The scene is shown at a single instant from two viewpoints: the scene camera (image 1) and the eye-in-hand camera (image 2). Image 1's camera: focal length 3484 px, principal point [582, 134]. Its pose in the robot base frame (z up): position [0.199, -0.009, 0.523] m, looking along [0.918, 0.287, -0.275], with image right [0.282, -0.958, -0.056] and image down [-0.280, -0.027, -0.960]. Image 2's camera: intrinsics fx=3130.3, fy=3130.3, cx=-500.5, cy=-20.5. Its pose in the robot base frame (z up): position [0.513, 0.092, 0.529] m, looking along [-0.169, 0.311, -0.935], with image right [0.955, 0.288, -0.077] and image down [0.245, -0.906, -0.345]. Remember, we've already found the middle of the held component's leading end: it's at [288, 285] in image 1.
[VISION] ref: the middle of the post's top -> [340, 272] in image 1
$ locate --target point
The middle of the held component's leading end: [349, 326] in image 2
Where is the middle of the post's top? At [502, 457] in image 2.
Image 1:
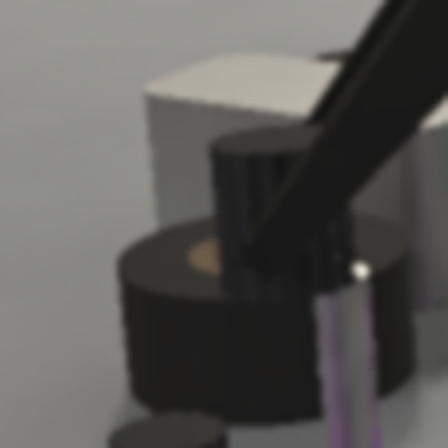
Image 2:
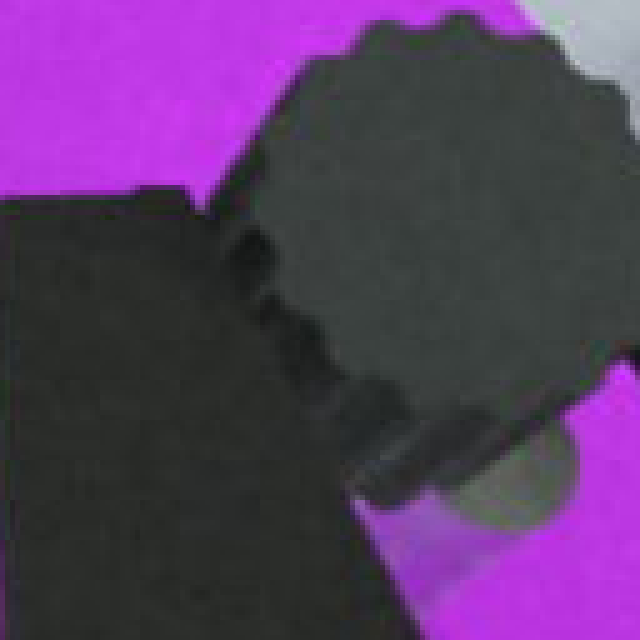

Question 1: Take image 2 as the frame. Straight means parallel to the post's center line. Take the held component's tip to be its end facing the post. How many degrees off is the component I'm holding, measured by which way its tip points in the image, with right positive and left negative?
-4°
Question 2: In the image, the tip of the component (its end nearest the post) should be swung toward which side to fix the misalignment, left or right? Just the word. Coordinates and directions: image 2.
right
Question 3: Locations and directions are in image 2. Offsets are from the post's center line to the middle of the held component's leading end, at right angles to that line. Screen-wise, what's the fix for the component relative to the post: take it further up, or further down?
Take it further down on the screen.
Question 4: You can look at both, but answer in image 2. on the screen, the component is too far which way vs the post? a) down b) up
b
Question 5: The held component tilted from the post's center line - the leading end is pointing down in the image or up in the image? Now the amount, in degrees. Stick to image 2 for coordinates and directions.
0°
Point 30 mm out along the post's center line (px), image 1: [319, 4]
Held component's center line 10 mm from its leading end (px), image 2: [418, 257]
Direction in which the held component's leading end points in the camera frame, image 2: [0.00, 0.35, 0.94]
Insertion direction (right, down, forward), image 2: [0.08, 0.35, 0.94]
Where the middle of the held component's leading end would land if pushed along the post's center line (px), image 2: [346, 330]
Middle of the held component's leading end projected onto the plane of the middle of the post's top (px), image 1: [289, 291]
